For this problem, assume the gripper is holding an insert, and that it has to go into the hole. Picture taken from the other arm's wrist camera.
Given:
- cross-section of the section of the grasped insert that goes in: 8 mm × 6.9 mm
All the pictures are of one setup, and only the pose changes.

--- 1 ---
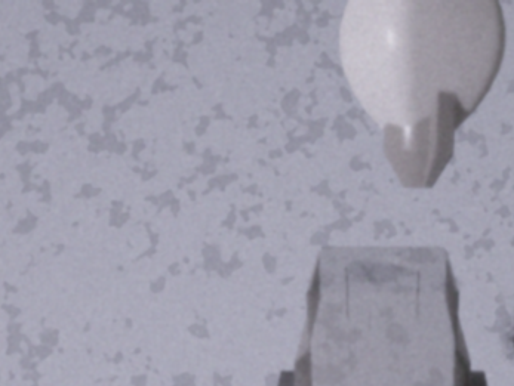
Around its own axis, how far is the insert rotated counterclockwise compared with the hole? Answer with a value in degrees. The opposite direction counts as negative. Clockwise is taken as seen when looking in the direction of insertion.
+29

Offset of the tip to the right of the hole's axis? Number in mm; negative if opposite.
+3.5

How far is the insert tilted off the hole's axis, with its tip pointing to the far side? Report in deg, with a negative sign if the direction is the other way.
-13

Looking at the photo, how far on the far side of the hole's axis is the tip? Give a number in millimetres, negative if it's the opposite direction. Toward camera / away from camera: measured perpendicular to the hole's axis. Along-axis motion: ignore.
-1.7

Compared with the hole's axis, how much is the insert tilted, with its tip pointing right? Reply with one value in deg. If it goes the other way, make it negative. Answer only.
-1

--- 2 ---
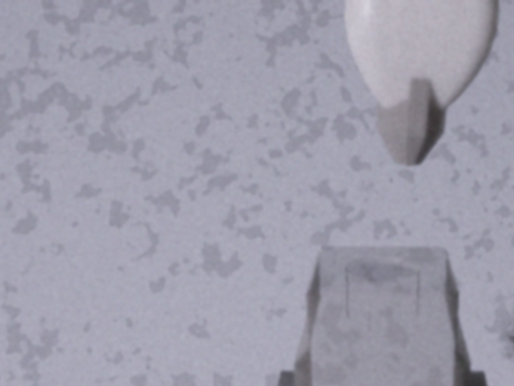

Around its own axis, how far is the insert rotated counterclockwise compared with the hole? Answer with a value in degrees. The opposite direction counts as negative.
+4

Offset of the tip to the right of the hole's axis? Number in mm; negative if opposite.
+2.5

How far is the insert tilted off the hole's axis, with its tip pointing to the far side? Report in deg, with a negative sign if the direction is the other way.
+1

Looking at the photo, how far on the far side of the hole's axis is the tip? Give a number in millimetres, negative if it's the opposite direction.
+1.3

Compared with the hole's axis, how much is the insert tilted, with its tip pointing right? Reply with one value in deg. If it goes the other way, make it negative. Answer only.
-4

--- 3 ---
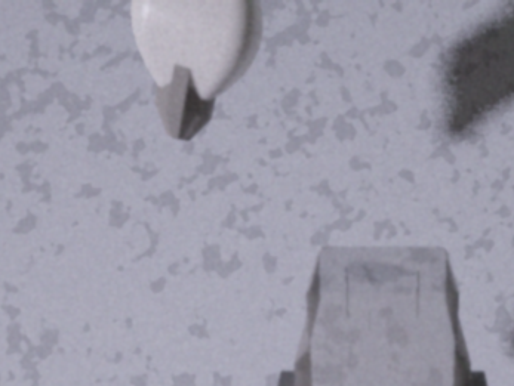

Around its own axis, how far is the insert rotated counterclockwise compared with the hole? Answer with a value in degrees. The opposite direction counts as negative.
0

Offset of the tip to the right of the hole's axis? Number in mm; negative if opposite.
-22.0

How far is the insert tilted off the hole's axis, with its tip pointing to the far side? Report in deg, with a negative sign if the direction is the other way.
-1

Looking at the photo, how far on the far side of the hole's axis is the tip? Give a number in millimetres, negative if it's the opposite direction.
+22.1

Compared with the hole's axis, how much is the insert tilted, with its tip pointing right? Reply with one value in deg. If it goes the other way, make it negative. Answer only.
-17

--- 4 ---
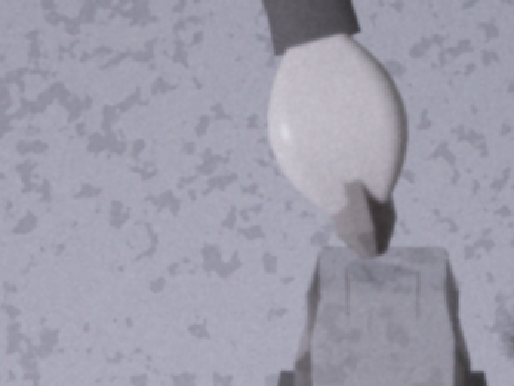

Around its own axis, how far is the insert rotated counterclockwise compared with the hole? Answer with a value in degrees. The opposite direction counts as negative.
0

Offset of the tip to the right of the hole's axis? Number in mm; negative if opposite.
-0.9

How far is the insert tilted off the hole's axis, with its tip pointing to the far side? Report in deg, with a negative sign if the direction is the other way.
-5

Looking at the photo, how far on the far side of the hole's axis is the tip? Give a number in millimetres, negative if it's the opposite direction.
+2.0

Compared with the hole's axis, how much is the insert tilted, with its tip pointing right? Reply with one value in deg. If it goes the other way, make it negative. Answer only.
+15

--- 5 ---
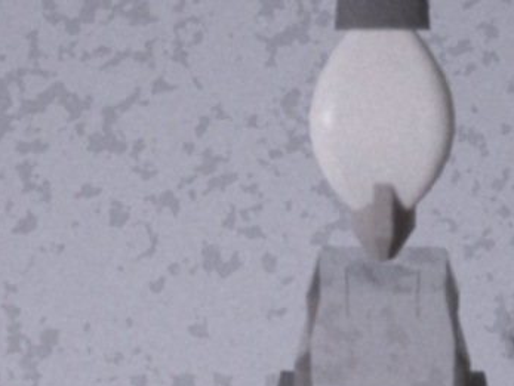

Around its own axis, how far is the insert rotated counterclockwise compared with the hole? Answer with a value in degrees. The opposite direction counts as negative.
0

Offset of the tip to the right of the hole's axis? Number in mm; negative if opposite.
0.0

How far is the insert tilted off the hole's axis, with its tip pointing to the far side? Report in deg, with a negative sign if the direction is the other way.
0

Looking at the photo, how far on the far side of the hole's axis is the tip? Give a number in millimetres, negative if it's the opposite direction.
0.0

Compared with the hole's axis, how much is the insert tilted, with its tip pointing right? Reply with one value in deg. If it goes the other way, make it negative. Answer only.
0

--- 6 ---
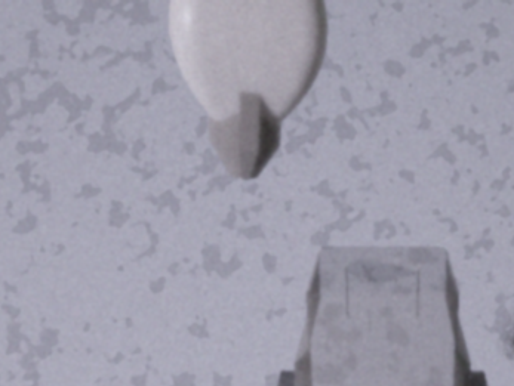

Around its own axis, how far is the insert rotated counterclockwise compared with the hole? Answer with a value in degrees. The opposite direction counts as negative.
+13

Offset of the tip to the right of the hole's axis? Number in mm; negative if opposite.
-13.8

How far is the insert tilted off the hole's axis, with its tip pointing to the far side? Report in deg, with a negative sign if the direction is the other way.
+3

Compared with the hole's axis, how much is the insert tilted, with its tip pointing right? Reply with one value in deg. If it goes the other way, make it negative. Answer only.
-6

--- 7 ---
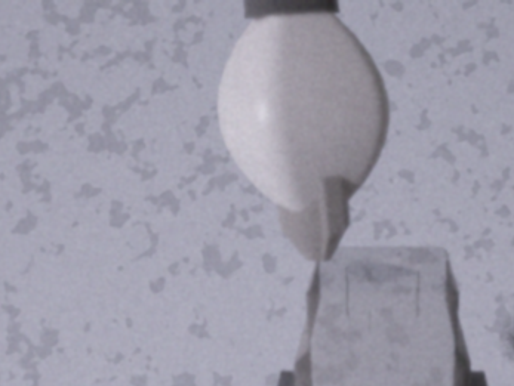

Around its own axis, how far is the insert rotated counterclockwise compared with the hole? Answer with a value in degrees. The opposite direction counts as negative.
+31

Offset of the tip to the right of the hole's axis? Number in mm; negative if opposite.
-6.5

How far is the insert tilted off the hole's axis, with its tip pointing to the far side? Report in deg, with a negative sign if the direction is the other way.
0

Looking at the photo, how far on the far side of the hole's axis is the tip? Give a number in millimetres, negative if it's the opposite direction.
-4.1

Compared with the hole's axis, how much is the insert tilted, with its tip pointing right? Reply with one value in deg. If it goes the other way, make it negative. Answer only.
+4

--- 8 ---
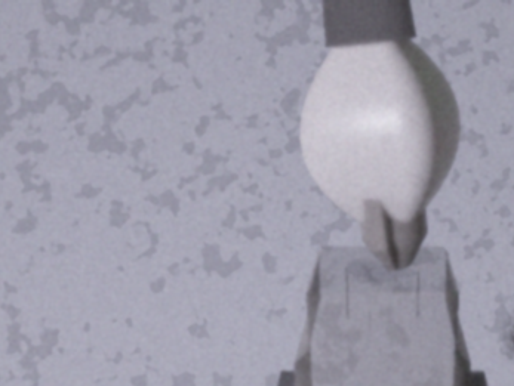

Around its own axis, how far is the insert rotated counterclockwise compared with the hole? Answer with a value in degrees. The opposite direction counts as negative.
-22

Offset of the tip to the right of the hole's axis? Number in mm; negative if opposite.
+1.7

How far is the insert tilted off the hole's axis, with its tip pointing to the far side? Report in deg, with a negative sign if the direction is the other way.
+4

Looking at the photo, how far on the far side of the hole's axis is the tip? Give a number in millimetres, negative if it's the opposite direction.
-0.4

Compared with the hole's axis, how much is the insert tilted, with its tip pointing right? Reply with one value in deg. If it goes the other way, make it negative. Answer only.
+7
